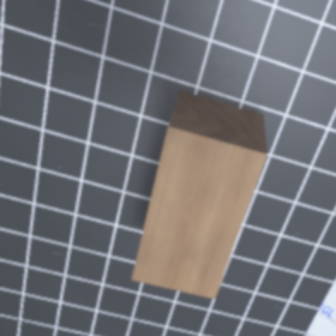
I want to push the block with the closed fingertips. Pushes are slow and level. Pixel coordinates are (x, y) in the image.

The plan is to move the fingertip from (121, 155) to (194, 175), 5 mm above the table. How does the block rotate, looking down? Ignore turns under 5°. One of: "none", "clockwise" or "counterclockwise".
none
